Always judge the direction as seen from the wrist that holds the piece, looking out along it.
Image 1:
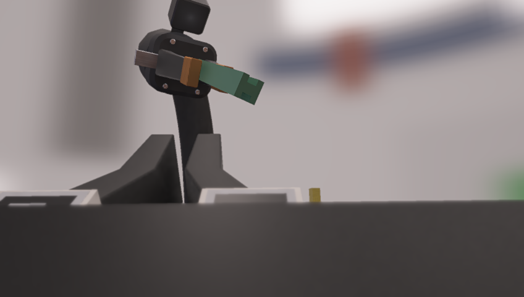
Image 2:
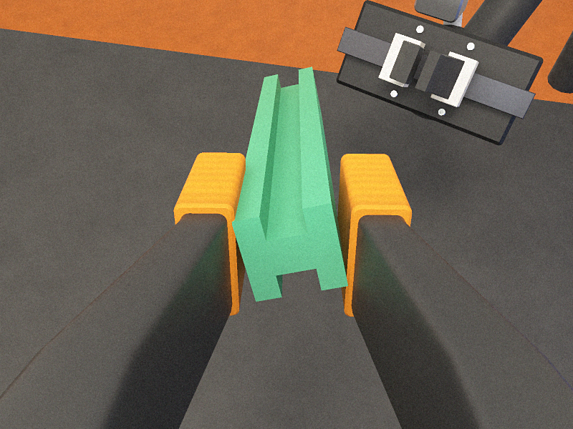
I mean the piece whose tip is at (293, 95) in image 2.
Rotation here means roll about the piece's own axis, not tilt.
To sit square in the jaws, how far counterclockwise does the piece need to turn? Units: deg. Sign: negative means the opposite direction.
-13

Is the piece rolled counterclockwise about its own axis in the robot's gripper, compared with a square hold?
yes
